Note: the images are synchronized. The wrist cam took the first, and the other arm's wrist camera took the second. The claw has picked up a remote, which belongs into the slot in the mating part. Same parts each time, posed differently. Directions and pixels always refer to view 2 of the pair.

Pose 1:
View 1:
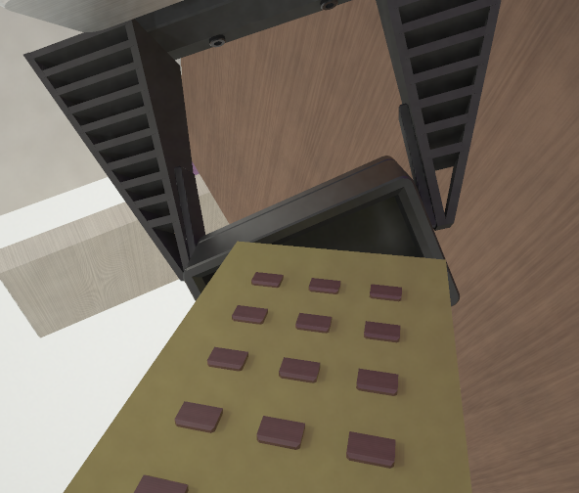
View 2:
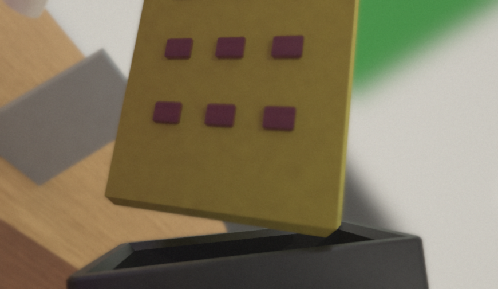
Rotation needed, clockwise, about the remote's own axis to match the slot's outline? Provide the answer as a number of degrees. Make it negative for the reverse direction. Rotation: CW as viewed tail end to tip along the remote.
-25

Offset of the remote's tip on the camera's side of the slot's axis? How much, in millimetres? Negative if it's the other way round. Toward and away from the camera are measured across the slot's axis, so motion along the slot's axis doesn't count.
0.5

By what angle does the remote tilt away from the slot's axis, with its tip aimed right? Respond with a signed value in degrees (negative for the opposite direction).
-12

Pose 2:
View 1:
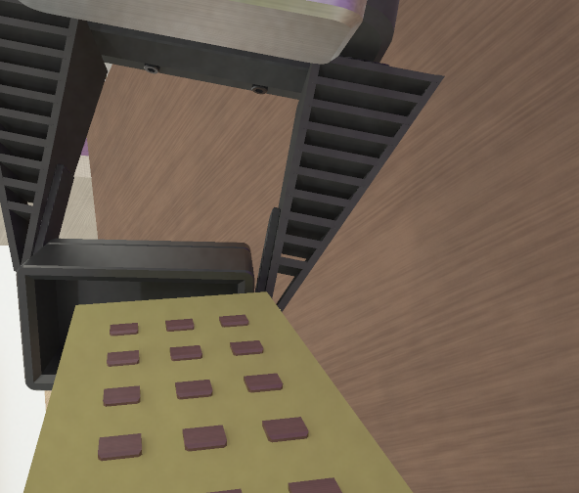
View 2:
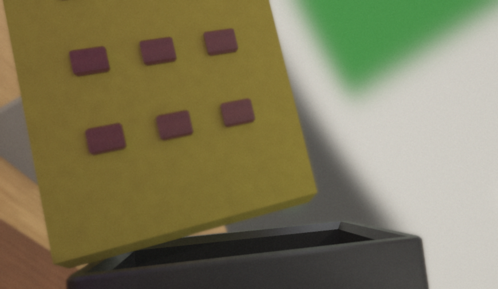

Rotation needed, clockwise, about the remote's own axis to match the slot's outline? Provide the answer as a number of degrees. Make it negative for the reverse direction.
2

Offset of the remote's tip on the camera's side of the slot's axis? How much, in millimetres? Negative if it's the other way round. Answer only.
1.4

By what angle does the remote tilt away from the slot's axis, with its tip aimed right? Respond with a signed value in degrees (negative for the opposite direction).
9

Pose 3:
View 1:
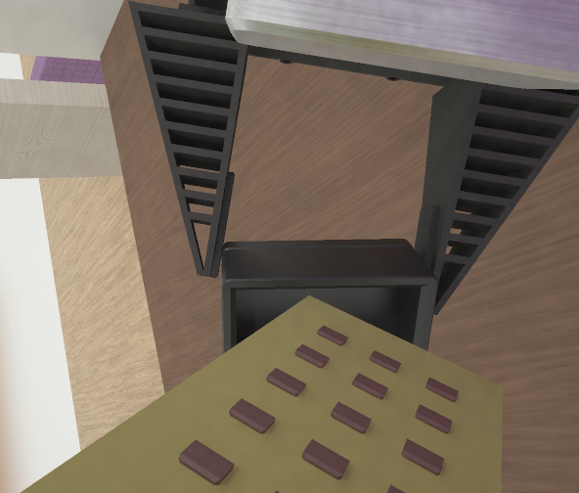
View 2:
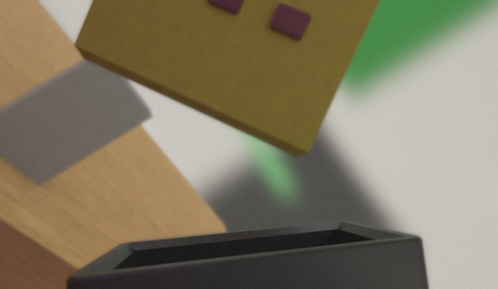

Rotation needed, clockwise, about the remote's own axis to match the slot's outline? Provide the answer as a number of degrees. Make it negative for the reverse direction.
-17

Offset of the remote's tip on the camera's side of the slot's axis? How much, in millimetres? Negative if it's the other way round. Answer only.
5.3

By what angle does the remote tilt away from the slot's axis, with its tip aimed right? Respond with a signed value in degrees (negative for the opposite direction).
-28

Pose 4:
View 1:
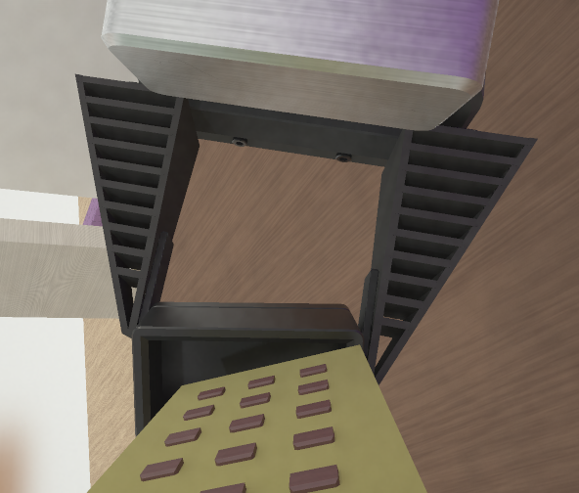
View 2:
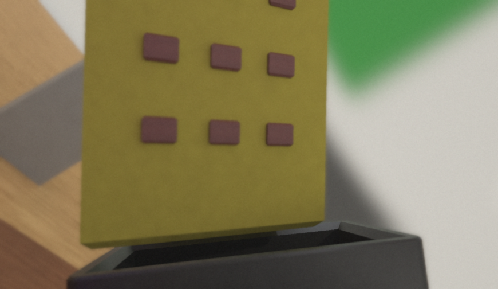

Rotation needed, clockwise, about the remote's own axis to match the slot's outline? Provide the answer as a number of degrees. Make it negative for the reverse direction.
15

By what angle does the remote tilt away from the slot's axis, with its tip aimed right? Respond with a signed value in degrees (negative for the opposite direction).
-5

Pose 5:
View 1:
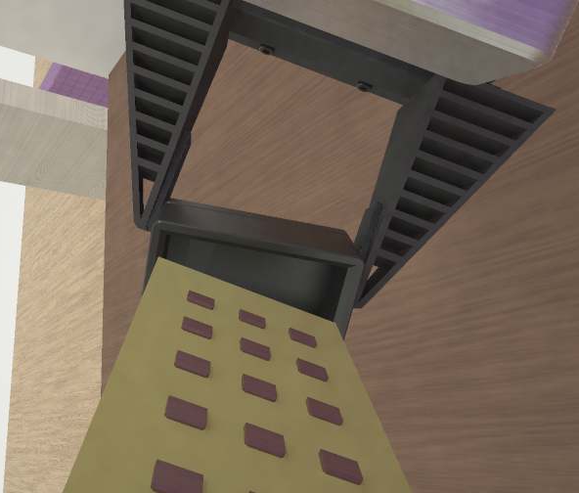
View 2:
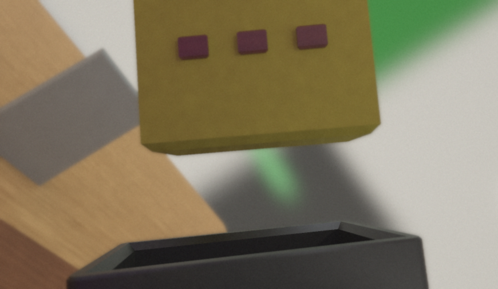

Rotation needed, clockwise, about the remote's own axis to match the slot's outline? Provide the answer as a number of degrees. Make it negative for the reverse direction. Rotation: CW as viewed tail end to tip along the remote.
-11

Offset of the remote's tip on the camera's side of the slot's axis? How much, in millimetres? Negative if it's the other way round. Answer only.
-0.4

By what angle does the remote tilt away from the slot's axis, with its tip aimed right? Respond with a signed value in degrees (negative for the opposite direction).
0
